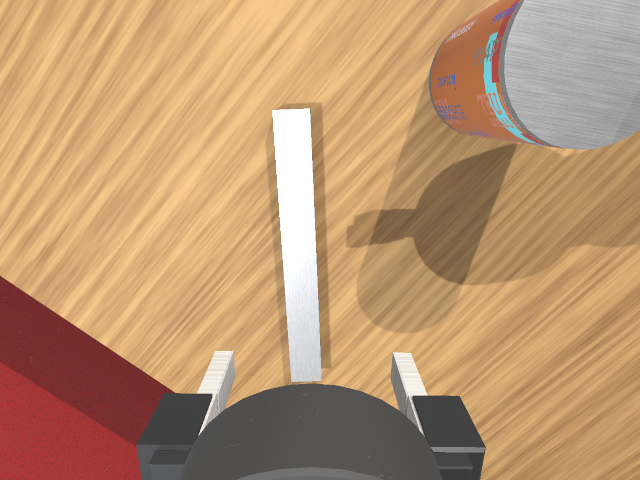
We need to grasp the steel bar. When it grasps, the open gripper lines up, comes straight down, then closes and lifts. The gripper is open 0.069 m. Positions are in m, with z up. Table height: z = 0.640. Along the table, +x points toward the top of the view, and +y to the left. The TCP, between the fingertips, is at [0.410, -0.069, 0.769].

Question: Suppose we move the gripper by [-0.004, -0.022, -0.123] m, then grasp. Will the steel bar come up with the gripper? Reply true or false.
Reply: false
